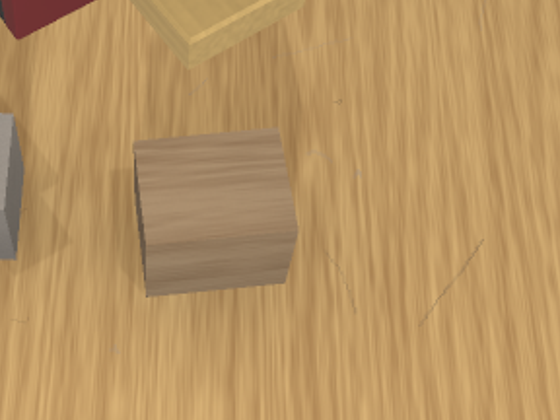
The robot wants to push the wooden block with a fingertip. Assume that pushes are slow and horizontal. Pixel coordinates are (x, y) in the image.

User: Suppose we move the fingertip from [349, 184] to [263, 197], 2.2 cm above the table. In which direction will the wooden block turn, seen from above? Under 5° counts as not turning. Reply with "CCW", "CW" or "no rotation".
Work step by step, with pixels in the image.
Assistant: In the image, it goes mostly left.
The center of mass is at [211, 213]. Projected to the push's height, it's at [212, 203].
The push's line passes through the center of mass.
Pushing left, through the center of mass, slides it with almost no turn.
Answer: no rotation
